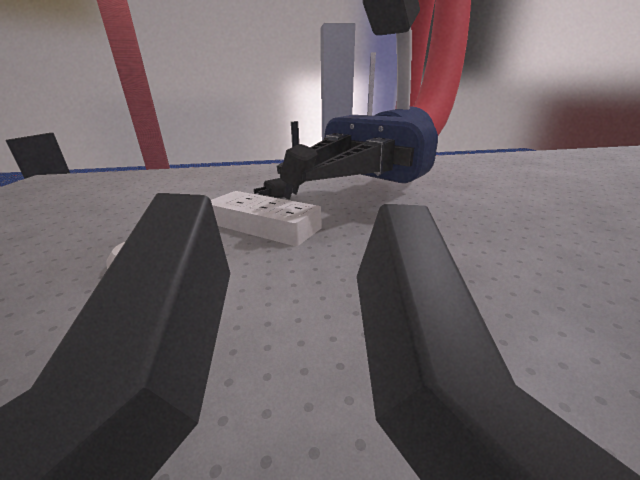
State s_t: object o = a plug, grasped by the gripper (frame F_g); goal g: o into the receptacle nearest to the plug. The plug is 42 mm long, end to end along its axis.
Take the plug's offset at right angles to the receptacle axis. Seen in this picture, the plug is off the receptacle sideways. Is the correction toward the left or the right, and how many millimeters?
Toward the right, 2.7 mm

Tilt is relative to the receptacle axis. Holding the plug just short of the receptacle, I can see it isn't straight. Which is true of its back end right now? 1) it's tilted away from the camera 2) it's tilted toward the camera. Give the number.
2

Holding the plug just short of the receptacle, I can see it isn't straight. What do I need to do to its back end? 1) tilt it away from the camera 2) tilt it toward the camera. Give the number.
1

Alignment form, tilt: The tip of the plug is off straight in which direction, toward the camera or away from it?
The tip is off straight by 12.7° away from the camera.

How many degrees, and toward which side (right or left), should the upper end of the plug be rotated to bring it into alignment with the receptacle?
17.1° to the left

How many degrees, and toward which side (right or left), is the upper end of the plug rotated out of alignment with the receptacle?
17.1° to the right

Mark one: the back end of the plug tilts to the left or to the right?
right

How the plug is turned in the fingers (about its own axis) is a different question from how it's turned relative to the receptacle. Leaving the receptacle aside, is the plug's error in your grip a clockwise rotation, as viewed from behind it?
No

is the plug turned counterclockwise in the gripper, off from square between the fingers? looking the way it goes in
yes
